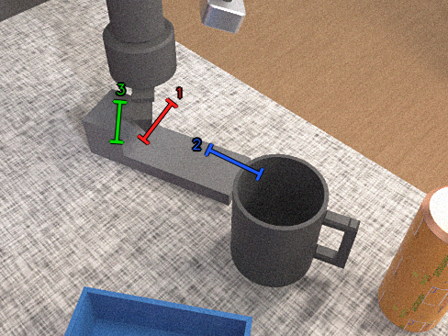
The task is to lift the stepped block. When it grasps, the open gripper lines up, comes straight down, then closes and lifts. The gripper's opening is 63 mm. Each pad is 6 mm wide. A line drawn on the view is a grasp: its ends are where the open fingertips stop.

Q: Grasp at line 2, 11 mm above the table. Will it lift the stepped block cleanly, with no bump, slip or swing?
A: No.
